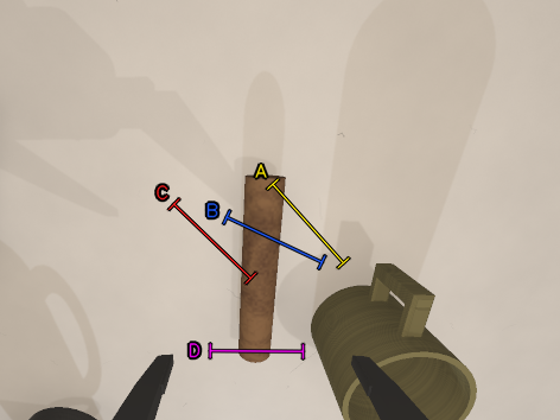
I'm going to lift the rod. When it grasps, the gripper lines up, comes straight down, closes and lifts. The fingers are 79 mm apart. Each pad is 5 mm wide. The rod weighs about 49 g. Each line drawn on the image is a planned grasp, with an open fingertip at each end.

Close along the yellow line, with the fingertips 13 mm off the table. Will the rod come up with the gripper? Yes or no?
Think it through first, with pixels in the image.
Open fingertips: [272, 184] and [343, 262]
Way in: a finger hits the rod at [267, 184].
Answer: No
